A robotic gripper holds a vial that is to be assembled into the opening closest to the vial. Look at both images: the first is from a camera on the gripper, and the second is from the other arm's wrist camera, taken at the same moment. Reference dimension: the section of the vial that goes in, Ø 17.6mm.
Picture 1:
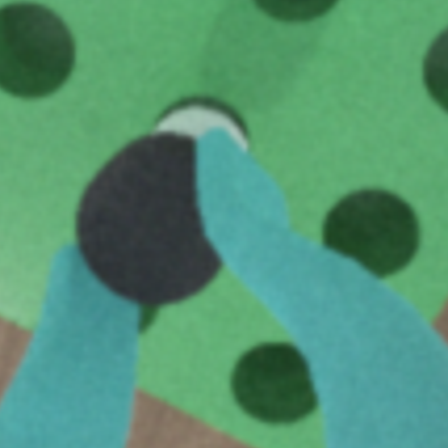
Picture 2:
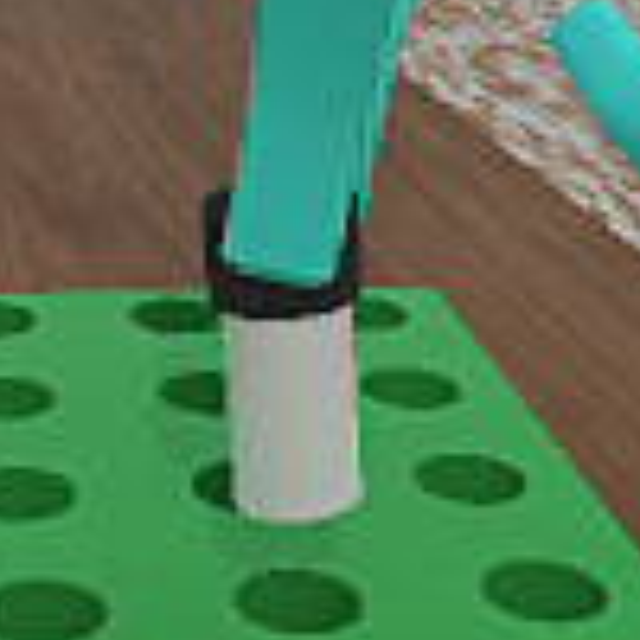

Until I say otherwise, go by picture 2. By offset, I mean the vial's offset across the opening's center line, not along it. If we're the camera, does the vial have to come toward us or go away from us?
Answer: toward us
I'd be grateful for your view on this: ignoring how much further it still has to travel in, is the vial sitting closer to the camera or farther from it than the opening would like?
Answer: farther
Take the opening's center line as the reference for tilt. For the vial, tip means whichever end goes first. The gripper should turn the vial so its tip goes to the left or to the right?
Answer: So the tip goes to the left.
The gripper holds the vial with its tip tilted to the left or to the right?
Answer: The tip is tilted to the right.
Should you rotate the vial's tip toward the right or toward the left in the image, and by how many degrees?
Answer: Toward the left, 7.0°
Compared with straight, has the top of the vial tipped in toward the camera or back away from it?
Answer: It has tipped 2.8 degrees back away from the camera.
